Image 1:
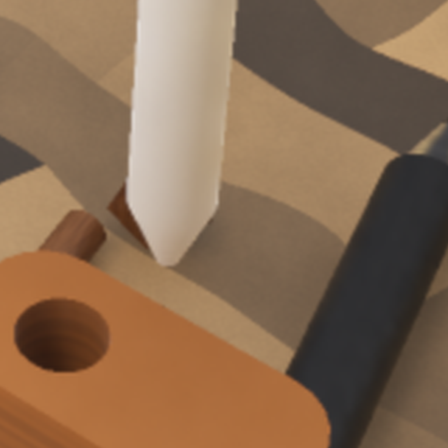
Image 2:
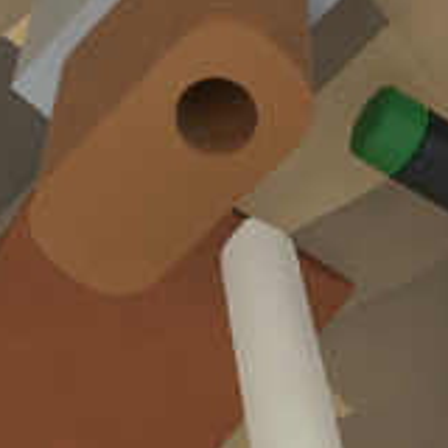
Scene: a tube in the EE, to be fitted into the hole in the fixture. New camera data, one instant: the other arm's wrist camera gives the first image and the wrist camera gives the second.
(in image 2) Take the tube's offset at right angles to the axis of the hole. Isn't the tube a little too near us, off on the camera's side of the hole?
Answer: No
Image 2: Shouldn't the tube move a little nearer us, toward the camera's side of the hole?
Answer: Yes
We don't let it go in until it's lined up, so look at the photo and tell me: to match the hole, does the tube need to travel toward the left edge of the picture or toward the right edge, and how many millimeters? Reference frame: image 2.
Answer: Toward the left edge, 6 mm
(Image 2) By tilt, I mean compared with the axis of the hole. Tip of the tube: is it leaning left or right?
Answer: Left.
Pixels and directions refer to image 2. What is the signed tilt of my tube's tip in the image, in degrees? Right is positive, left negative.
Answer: -6°
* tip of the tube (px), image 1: [167, 258]
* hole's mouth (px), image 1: [61, 335]
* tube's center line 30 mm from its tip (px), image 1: [182, 69]
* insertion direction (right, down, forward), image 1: [0.02, 0.71, 0.70]
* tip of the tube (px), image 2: [252, 225]
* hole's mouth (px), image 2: [216, 117]
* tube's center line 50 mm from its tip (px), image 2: [290, 422]
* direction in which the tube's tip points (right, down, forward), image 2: [-0.11, -0.67, 0.73]
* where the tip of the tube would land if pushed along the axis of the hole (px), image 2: [252, 202]
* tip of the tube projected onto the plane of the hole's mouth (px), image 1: [163, 295]
